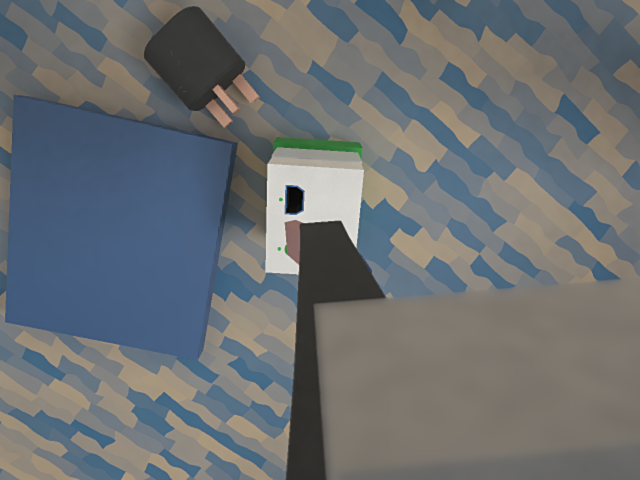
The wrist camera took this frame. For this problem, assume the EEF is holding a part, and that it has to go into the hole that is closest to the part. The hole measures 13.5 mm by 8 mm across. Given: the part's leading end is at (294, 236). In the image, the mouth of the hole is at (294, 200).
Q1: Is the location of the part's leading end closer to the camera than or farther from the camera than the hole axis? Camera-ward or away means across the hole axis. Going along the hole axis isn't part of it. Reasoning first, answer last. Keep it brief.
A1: Tip at (294, 236), hole at (294, 200)
Gap along the axis ≈ 56.2 mm
Pushed straight in, it lands at (302, 197)
Its miss has a component of 4.5 px closer to the camera
Scale that way ≈ 1.97 px/mm
Offset = 4.5 / 1.97 = 2.3 mm
So: Closer
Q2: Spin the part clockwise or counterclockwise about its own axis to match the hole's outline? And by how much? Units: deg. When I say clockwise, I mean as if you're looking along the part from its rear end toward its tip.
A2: 7° clockwise
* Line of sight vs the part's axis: 32°
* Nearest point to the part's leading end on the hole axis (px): (284, 239)
